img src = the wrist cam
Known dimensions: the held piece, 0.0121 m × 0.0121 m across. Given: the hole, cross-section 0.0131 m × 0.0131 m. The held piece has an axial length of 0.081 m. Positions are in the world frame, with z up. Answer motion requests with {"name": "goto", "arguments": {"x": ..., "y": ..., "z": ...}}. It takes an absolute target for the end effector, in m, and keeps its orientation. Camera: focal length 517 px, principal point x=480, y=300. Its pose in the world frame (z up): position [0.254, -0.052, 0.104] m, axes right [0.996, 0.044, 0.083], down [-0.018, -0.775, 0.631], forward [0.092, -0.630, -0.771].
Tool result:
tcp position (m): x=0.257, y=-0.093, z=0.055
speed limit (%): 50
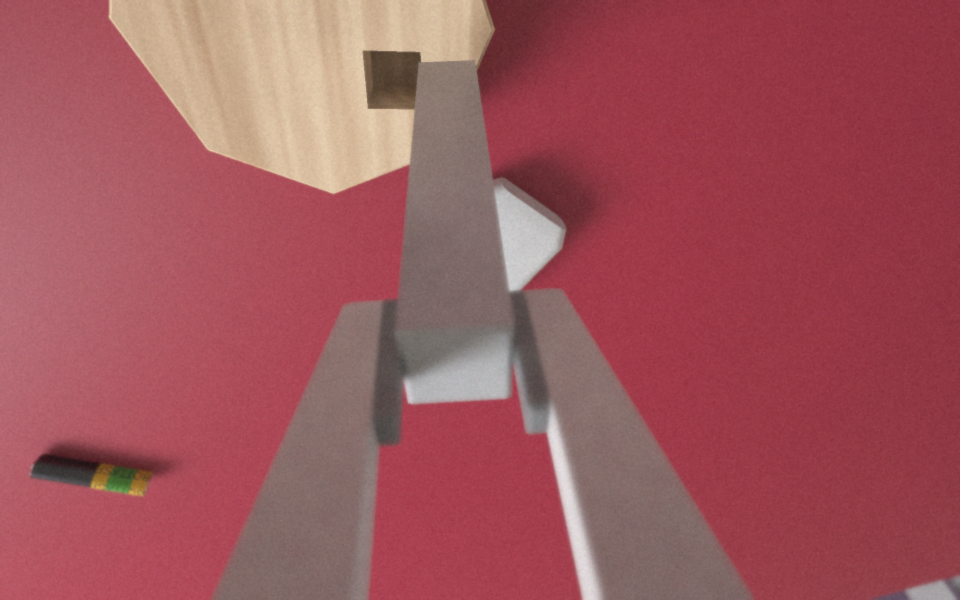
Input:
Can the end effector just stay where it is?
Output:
{"name": "goto", "arguments": {"x": 0.257, "y": -0.093, "z": 0.055}}
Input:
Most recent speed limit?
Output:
50%
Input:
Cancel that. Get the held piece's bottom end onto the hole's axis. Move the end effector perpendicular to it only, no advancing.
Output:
{"name": "goto", "arguments": {"x": 0.244, "y": -0.094, "z": 0.055}}
